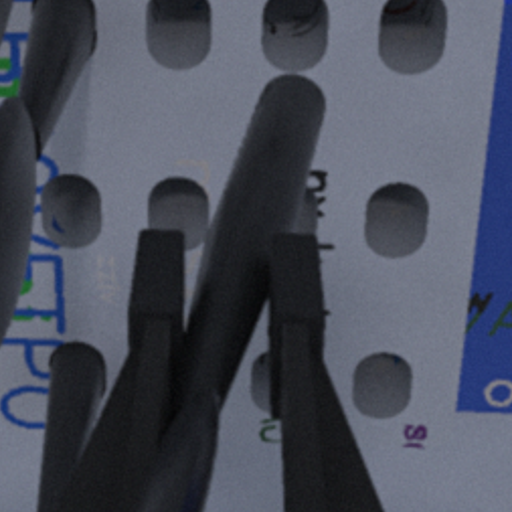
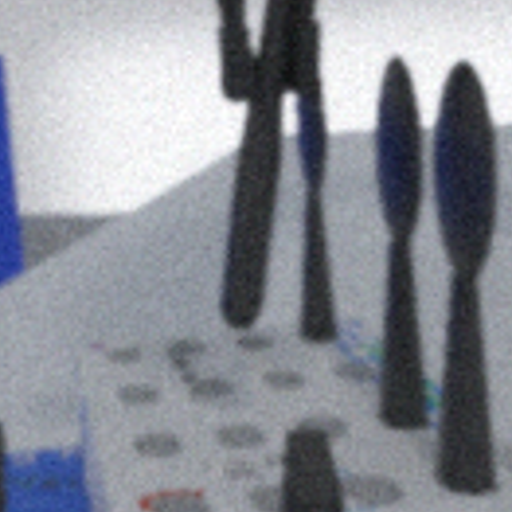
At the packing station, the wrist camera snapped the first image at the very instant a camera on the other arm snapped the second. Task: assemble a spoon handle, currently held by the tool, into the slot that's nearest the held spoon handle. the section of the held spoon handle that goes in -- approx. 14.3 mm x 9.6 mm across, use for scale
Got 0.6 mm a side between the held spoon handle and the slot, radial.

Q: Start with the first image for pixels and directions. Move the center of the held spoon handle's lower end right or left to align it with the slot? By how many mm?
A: right, 1.7 mm
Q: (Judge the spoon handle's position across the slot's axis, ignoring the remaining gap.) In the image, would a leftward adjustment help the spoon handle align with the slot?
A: No
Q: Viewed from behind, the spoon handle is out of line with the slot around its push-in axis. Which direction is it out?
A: Clockwise
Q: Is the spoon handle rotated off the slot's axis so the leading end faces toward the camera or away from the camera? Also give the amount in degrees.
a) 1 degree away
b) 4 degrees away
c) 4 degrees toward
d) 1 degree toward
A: b
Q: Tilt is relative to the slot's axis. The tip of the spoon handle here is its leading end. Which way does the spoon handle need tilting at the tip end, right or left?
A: Left
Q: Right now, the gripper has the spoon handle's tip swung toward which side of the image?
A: Right
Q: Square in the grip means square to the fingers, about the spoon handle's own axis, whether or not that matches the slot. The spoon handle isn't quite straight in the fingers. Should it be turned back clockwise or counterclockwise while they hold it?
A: It should be turned back counterclockwise, 19 degrees.
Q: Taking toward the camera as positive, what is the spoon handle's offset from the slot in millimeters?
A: -1.1 mm
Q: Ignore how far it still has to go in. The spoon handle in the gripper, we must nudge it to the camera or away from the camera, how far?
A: To the camera, 1.1 mm.
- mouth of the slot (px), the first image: x=294, y=29
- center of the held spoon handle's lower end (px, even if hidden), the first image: x=290, y=107
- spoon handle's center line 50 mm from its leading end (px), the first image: x=234, y=283
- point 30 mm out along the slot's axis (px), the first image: x=302, y=111
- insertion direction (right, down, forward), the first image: [0.07, -0.43, 0.90]
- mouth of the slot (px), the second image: x=239, y=435
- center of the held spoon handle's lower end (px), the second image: x=239, y=324
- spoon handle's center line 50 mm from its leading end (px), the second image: x=266, y=101
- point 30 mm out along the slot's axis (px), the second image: x=232, y=310
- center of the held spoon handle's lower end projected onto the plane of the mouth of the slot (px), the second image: x=245, y=433
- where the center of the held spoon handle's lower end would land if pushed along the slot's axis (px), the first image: x=285, y=36
